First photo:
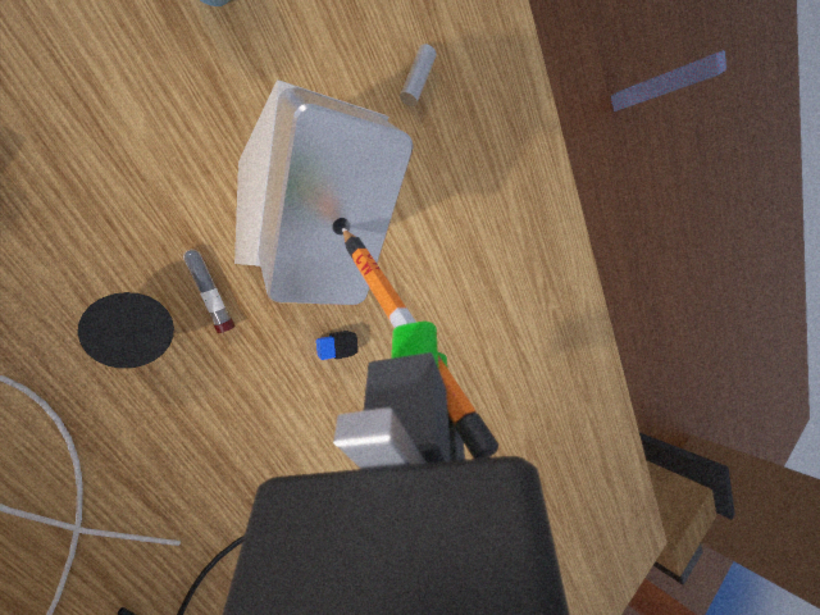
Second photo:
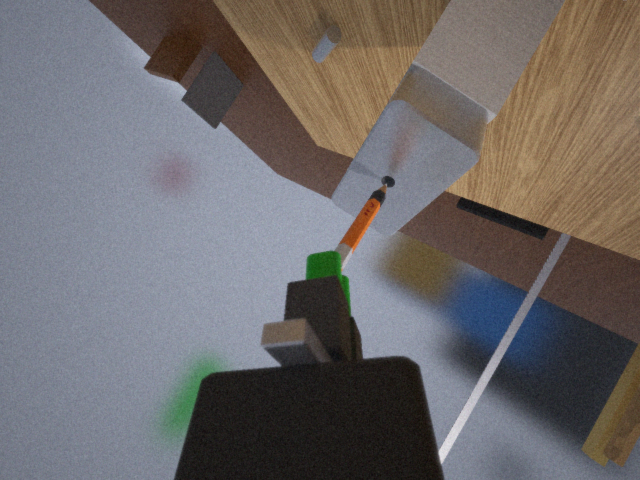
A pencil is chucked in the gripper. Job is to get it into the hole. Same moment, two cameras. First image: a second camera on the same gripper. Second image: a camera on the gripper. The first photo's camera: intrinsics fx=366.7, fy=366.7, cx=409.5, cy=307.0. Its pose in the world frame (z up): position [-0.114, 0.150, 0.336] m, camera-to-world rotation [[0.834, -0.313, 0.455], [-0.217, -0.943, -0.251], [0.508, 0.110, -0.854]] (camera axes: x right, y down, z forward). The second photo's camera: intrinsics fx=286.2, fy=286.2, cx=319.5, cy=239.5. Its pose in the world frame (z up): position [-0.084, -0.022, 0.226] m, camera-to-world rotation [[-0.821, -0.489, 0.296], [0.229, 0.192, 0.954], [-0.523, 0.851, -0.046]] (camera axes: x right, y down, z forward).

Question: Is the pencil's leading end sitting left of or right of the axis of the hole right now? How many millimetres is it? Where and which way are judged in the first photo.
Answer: 0.2 mm right
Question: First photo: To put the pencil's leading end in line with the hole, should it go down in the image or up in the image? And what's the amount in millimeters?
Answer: 0.1 mm up
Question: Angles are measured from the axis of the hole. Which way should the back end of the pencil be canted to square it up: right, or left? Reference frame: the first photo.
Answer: It should be canted left.
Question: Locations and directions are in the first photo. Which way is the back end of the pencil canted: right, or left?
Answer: It's canted right.
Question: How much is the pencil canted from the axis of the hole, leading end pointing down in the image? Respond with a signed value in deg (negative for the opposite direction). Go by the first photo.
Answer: -7
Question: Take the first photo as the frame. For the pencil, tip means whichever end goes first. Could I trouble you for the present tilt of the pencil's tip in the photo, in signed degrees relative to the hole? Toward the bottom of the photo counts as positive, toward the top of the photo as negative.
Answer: -7°
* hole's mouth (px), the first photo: (341, 226)
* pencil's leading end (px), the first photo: (343, 228)
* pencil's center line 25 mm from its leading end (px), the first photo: (363, 259)
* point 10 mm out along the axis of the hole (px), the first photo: (347, 235)
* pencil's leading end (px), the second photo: (386, 184)
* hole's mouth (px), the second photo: (388, 181)
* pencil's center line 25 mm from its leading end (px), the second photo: (371, 207)
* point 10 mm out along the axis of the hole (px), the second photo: (383, 192)
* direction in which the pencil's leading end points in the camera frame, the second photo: [0.47, -0.64, 0.61]
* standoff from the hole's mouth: 2.5 mm
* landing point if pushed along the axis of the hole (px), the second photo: (387, 181)
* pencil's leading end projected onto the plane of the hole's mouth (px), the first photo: (342, 226)
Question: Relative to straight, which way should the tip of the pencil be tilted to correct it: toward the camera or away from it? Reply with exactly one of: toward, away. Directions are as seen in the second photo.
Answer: toward
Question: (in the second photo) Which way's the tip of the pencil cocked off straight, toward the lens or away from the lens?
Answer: Away
